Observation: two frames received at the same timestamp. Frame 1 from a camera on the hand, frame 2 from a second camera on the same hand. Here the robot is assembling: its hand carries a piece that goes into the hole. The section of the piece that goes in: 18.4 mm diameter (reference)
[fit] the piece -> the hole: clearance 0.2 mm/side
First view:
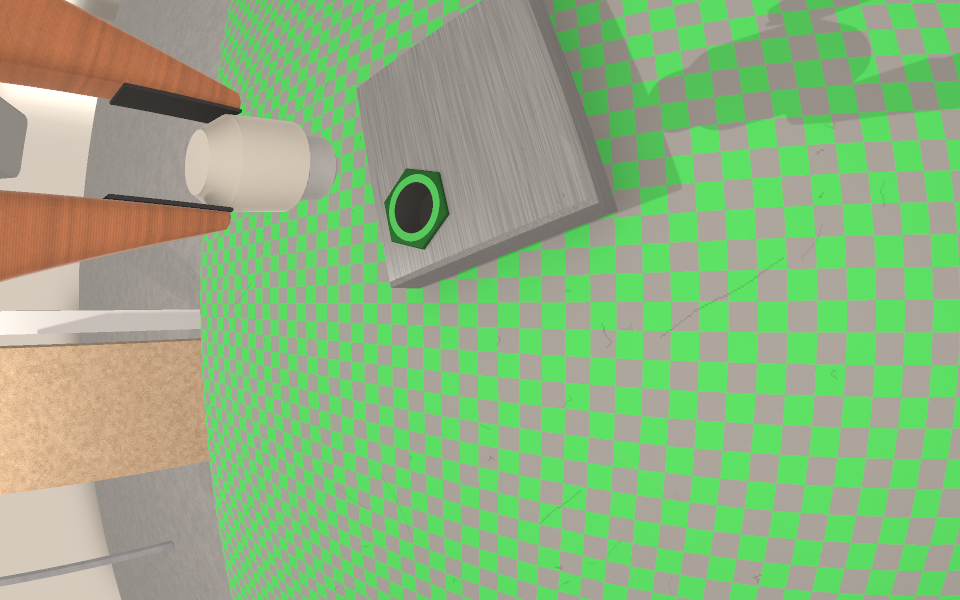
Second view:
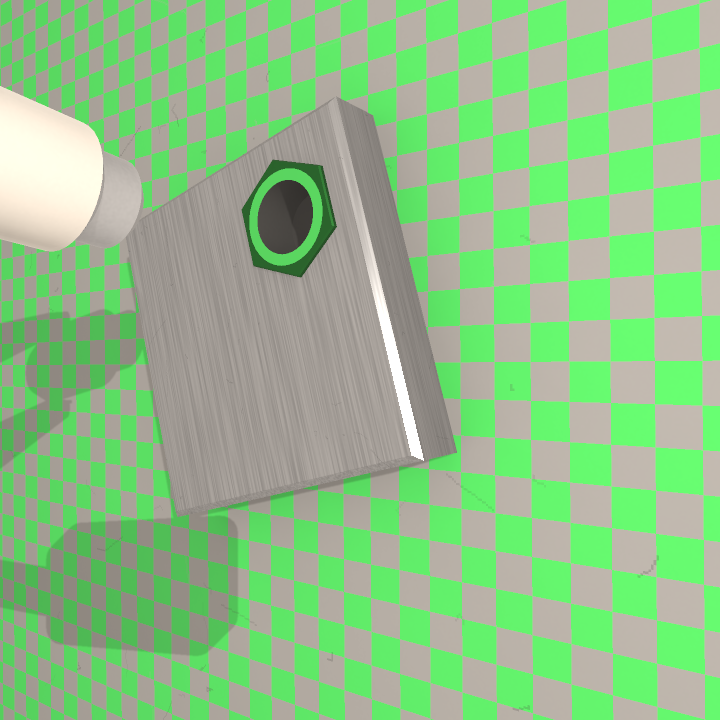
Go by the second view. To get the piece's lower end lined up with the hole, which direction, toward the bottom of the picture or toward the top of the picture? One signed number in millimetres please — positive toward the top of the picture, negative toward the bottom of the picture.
+6.1
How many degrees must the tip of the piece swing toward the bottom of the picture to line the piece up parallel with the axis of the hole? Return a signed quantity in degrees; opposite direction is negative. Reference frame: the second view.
-6
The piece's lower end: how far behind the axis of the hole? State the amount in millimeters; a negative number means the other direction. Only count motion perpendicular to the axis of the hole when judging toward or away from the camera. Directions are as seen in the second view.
+3.4
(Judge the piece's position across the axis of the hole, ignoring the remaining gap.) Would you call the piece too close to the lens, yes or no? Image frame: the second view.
No
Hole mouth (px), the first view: [413, 207]
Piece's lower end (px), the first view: [324, 169]
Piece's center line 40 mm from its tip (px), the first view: [199, 162]
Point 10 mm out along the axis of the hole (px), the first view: [393, 203]
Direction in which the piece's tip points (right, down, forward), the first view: [0.59, -0.11, 0.80]
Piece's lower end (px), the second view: [123, 207]
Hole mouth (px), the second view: [284, 217]
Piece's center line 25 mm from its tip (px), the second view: [4, 166]
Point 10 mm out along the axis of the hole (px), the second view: [257, 210]
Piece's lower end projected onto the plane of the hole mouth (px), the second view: [270, 238]
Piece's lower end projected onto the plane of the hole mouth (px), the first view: [423, 192]
